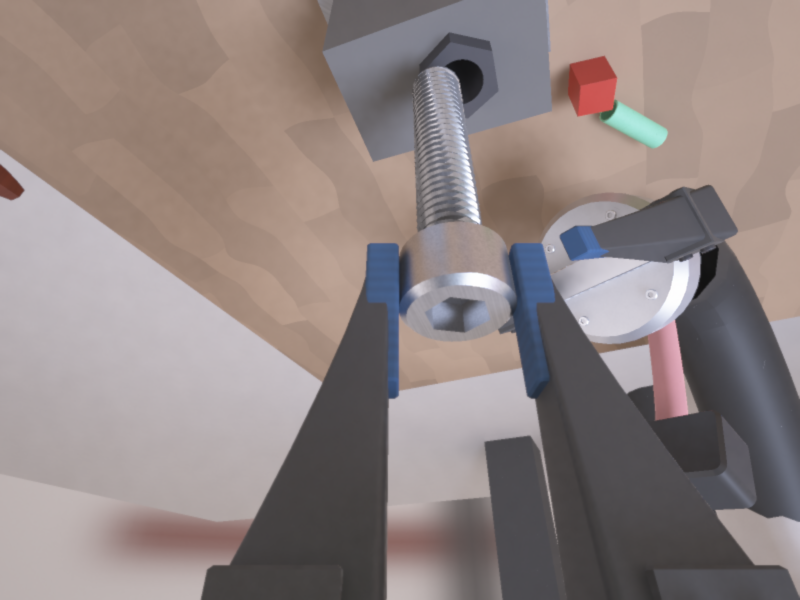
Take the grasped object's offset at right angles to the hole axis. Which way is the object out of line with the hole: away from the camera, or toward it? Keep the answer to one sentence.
It is out of line toward the camera.
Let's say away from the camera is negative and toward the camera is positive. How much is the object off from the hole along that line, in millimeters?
+4.8 mm
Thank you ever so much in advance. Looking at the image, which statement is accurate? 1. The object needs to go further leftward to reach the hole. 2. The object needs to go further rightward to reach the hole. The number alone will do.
2
